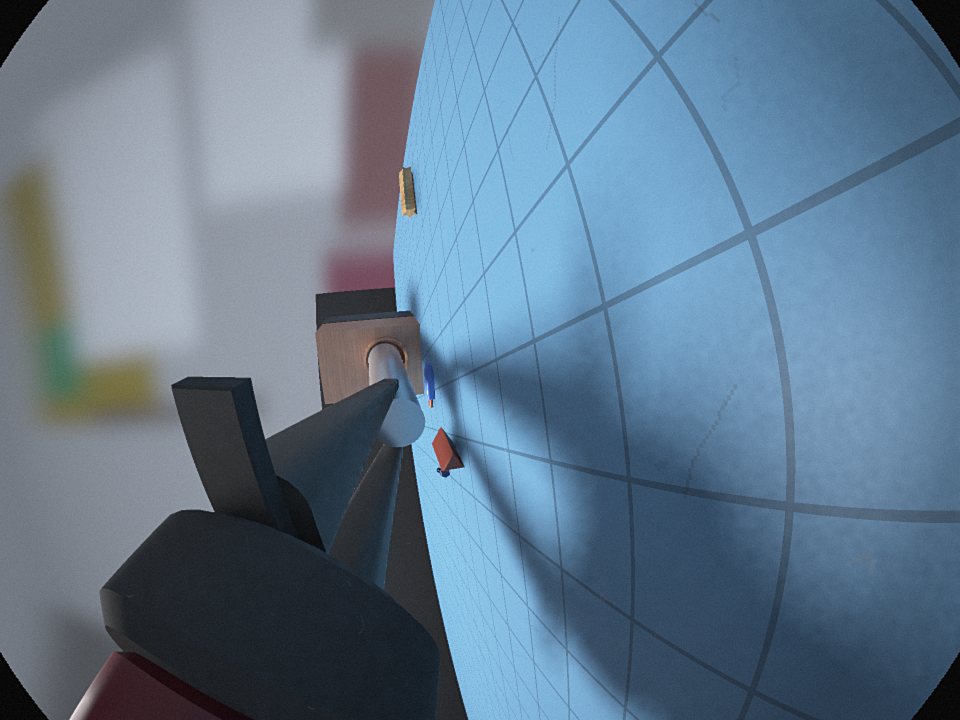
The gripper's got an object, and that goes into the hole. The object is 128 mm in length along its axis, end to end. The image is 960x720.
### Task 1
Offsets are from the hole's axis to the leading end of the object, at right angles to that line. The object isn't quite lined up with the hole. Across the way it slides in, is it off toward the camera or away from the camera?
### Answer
toward

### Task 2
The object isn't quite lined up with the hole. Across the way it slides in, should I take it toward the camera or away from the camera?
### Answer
away

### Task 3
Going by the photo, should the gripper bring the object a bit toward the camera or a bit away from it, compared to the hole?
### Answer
A bit away from the camera, 1.7 mm.

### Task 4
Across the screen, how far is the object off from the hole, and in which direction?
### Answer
1.7 mm to the left

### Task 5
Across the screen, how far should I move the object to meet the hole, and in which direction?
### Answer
1.7 mm to the right

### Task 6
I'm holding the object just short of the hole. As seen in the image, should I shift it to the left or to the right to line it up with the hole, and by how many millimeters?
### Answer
To the right, 1.7 mm
